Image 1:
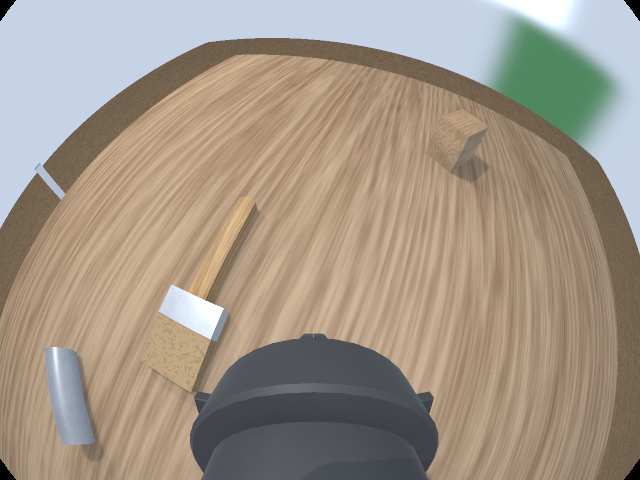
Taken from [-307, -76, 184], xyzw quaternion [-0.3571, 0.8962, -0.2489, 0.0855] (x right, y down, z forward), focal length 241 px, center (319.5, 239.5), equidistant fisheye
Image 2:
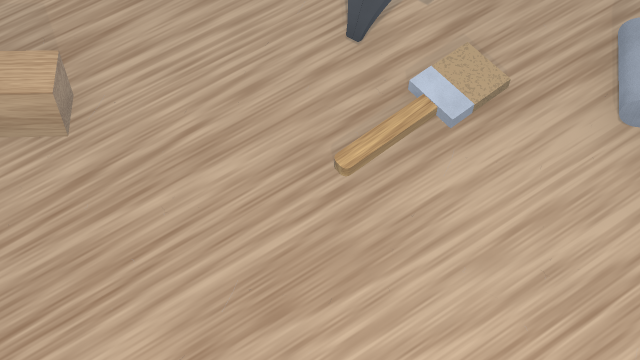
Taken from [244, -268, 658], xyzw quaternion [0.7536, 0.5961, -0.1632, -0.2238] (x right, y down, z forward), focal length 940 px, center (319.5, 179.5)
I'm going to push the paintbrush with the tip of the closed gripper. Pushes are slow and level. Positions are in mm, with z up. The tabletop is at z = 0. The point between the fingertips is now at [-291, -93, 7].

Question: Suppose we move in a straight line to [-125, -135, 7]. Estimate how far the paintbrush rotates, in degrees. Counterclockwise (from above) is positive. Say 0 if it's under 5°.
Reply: 18
